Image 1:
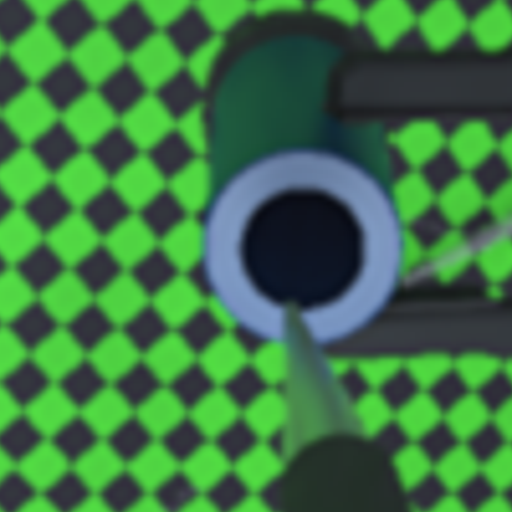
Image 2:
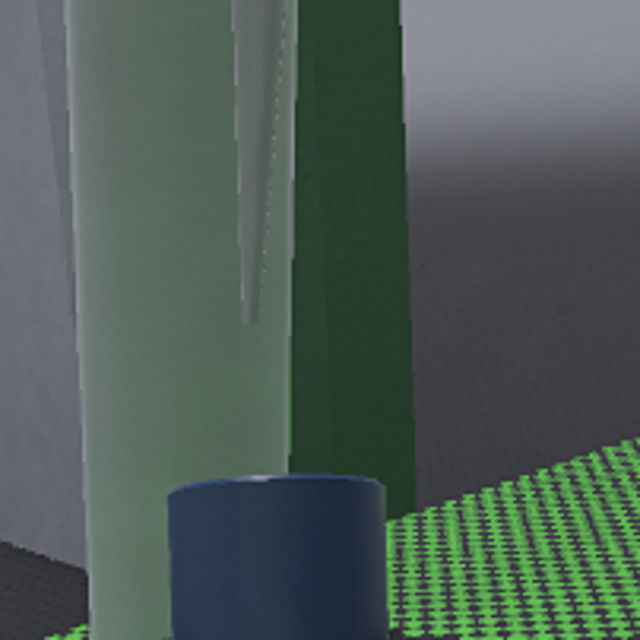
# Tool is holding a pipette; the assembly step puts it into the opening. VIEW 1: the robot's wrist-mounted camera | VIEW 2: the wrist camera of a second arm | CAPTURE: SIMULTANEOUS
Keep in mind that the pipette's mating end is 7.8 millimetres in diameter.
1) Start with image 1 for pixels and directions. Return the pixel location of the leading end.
[290, 311]
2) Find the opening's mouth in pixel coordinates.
[302, 249]
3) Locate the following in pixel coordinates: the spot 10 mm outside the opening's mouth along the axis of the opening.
[304, 278]
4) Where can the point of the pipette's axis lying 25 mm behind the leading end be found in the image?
[310, 381]
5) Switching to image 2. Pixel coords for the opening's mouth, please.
[275, 488]
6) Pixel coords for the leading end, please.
[250, 324]
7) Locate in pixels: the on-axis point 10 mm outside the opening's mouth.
[271, 378]
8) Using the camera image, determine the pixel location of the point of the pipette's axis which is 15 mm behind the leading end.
[255, 158]
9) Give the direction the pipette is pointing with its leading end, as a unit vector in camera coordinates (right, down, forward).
[-0.03, 1.00, 0.05]
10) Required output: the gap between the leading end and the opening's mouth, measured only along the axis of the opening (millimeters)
15
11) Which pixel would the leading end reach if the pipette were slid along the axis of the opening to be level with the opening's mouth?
[257, 491]
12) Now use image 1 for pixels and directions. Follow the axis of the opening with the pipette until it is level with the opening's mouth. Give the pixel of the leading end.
[289, 265]
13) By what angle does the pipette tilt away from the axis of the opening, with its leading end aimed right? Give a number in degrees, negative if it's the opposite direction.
-3
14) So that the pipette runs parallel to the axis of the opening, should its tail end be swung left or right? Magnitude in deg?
3 deg left
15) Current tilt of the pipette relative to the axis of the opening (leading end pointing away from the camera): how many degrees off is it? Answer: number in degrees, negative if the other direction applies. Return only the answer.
3
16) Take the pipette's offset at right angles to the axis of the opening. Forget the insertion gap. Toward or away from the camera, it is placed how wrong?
Too far away from the camera
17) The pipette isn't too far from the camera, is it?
Yes, it is.
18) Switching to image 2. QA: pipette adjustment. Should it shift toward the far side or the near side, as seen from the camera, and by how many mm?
Near side, 1 mm
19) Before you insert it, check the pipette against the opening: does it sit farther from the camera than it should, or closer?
Farther
